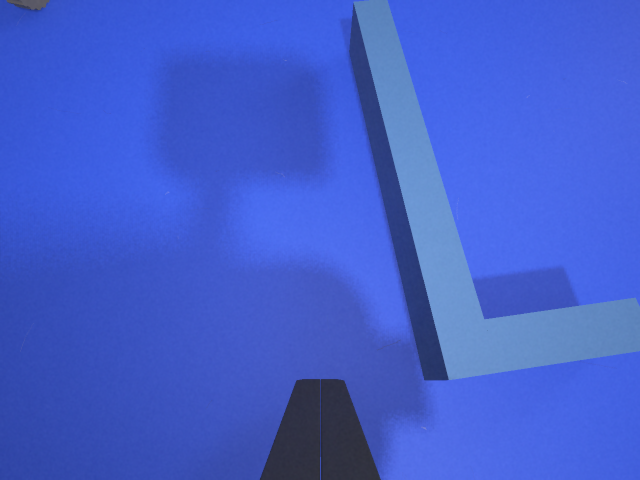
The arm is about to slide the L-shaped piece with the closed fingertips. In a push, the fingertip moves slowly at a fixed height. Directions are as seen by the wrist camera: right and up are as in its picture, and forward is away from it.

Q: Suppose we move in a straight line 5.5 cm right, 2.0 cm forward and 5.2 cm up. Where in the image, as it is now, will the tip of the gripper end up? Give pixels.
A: (469, 220)

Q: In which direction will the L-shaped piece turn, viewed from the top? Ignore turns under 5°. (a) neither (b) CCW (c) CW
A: b

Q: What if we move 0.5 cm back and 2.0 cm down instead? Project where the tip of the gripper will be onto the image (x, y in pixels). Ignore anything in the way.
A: (320, 457)

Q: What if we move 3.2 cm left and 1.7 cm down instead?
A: (216, 439)
